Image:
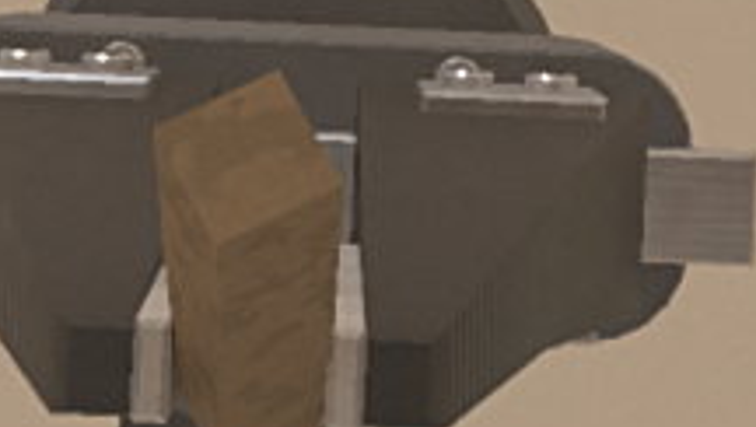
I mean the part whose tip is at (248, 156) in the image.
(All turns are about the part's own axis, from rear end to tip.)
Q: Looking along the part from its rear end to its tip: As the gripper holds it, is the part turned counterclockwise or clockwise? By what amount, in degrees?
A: Clockwise, 30°
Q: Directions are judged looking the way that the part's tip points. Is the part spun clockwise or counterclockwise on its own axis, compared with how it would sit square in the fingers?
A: Clockwise
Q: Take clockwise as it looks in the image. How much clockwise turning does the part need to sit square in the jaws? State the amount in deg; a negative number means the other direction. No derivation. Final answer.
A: 30
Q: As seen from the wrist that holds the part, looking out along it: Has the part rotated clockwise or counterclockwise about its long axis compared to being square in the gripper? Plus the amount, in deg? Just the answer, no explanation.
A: Clockwise, 30°
